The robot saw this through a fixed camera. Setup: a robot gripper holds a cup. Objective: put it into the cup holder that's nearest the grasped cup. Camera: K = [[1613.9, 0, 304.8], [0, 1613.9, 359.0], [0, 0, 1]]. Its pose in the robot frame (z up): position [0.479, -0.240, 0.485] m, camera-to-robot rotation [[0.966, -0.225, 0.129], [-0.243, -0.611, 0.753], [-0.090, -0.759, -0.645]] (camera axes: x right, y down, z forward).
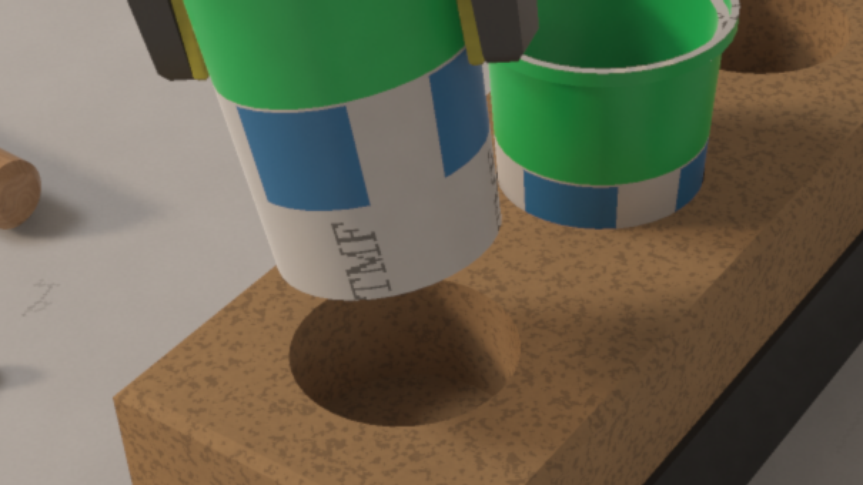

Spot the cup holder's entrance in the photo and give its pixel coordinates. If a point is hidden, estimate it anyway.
(404, 347)
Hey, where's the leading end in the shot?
(387, 236)
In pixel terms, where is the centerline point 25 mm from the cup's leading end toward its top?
(341, 41)
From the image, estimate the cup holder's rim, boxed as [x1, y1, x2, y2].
[288, 277, 520, 426]
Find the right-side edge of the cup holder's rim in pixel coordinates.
(520, 339)
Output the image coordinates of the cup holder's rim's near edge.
(409, 426)
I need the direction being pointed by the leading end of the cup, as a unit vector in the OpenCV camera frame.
[0.23, 0.81, 0.53]
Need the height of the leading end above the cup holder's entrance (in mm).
18.8 mm
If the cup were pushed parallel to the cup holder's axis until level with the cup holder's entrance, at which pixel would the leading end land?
(396, 358)
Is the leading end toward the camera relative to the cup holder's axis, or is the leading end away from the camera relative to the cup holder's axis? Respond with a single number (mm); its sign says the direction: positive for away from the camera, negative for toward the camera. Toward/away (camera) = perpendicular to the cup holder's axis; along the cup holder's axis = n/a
-1.9
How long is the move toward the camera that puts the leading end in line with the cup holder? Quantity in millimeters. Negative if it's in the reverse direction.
-1.9
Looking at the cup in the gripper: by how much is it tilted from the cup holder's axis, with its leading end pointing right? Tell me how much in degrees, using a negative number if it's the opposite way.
8
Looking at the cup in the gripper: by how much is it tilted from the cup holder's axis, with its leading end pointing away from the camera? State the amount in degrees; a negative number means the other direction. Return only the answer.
-7
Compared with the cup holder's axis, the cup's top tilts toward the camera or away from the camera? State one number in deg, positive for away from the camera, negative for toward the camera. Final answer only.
7
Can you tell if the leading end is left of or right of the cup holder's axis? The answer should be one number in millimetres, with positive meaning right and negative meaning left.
-1.0
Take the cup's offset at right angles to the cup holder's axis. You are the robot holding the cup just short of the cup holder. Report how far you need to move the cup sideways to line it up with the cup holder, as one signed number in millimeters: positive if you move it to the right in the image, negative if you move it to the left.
+1.0 mm
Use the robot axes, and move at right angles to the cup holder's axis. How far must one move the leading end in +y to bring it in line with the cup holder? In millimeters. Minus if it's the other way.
1.6
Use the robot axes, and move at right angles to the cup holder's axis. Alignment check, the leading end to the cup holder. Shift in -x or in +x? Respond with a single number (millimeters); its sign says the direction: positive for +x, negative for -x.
1.5
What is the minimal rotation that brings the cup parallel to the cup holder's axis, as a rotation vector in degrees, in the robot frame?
[9, 6, 0]
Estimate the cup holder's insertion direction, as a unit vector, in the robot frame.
[0.00, 0.00, -1.00]
